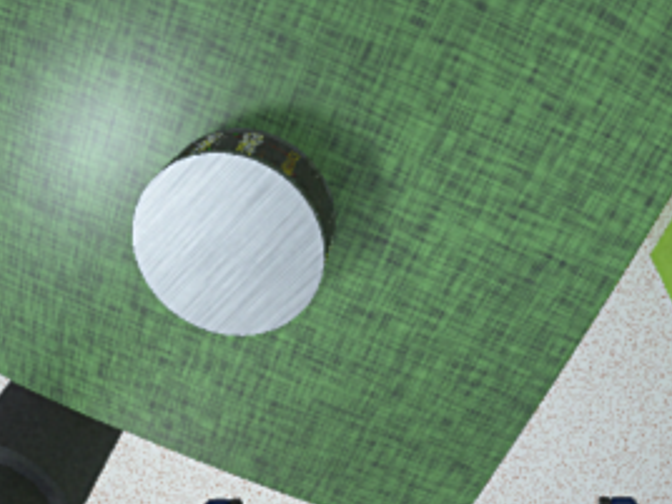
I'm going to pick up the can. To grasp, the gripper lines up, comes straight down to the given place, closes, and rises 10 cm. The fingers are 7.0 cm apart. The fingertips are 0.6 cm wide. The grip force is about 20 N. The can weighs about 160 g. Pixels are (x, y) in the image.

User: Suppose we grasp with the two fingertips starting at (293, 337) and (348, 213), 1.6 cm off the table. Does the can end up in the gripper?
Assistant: No
